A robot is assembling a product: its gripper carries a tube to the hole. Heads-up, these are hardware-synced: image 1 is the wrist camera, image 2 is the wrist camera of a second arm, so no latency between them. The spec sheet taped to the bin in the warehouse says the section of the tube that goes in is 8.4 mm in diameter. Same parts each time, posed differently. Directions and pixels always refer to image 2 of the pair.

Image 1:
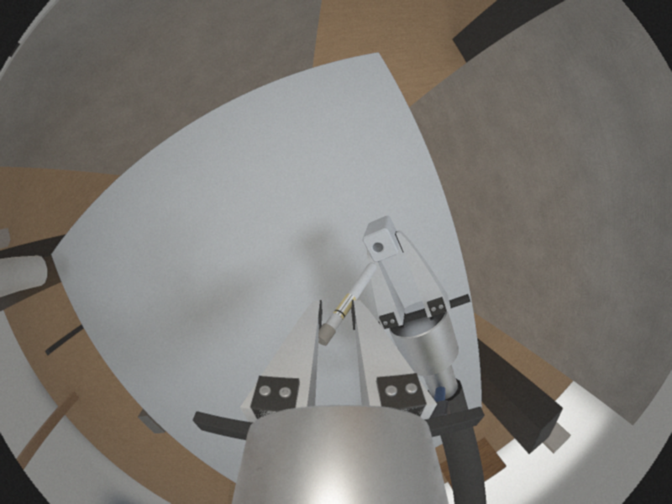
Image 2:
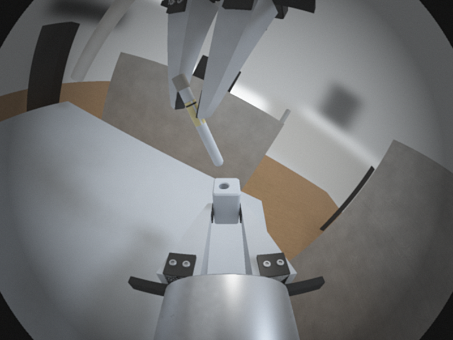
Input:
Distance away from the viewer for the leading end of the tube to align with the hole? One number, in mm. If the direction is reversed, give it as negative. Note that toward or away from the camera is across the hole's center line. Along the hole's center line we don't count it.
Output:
3.2
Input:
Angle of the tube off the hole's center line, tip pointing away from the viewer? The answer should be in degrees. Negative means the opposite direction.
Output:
2
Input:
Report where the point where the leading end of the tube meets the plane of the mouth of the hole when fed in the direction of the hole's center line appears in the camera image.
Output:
[220, 187]

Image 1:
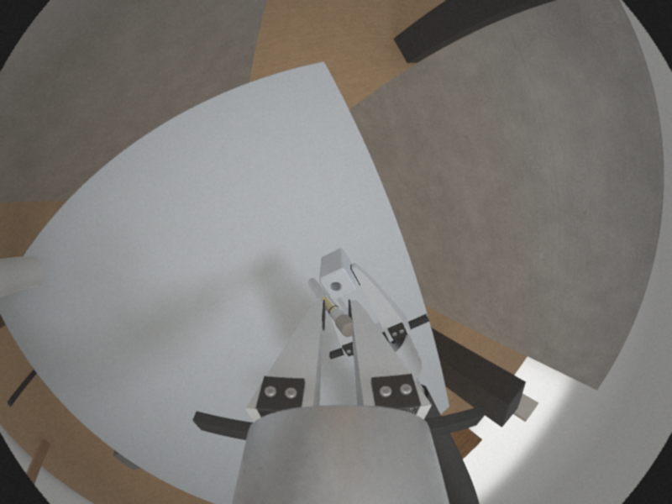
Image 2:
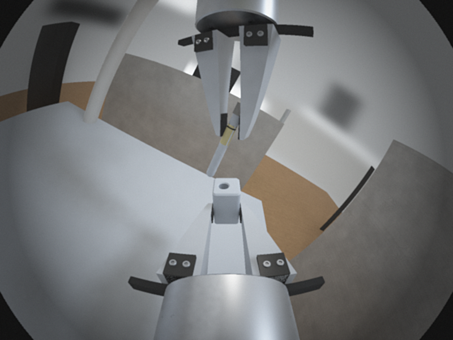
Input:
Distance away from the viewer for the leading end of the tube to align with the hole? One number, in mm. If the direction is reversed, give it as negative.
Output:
-16.9
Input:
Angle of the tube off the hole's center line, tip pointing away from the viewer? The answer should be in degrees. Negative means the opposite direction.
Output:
3
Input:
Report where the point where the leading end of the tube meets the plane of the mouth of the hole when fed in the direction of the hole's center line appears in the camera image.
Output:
[209, 176]

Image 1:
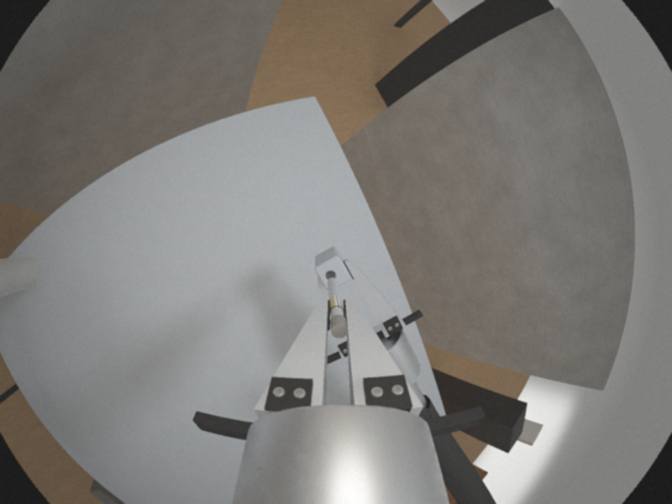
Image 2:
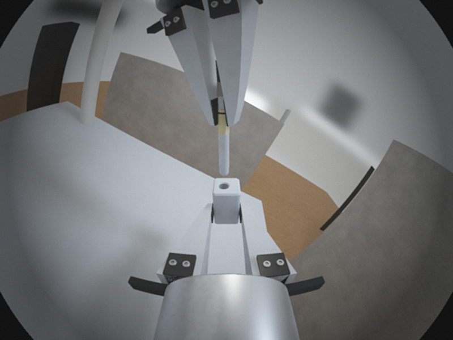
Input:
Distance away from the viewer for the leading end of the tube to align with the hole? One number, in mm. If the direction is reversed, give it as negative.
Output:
0.3
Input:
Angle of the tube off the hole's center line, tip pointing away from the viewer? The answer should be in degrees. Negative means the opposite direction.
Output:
0
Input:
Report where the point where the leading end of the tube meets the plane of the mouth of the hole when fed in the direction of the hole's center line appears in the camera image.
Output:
[224, 185]

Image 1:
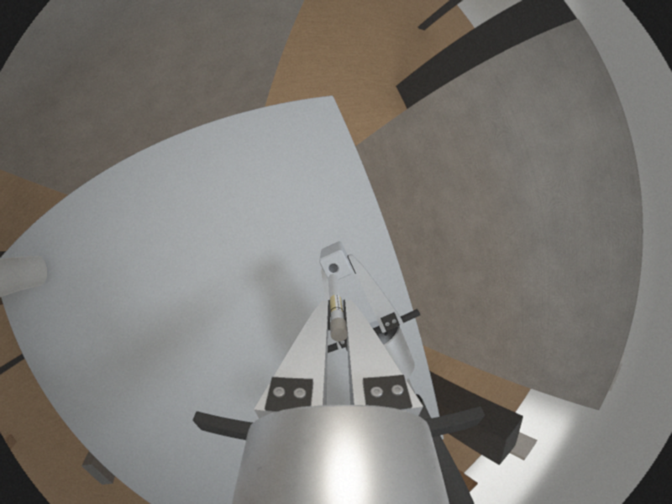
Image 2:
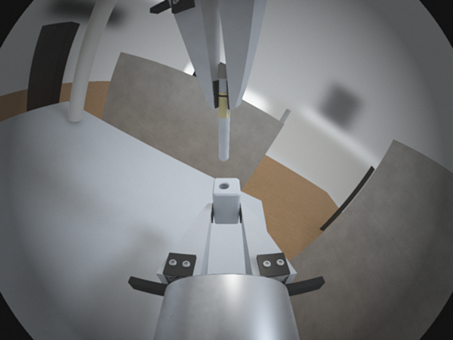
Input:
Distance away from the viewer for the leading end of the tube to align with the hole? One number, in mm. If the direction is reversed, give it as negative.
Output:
-1.6
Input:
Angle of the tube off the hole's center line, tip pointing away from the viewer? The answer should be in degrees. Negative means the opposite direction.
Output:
5
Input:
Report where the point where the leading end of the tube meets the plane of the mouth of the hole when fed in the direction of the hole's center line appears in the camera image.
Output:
[224, 184]

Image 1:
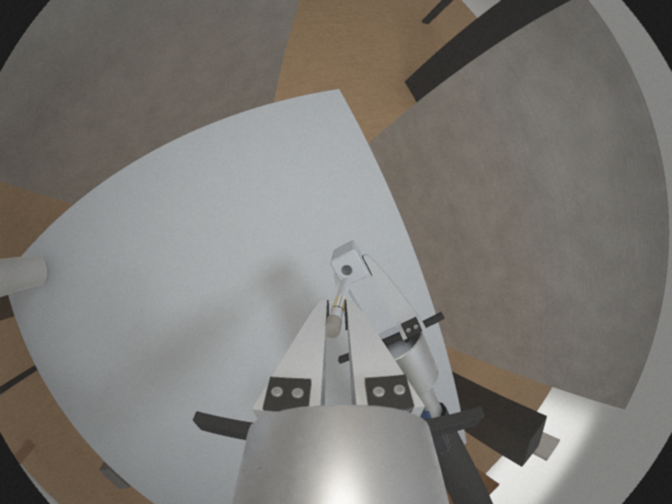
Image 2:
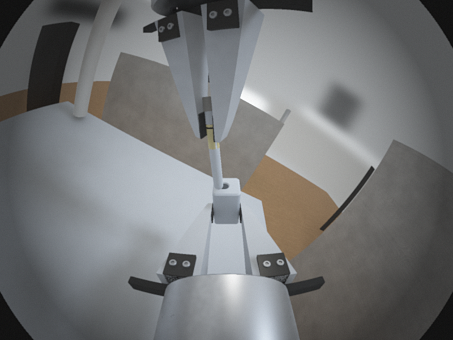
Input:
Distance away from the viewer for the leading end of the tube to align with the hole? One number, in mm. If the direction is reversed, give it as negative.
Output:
7.3
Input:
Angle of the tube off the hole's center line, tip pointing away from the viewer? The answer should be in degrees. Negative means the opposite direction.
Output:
-3
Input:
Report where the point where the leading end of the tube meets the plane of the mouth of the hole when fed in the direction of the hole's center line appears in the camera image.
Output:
[218, 190]
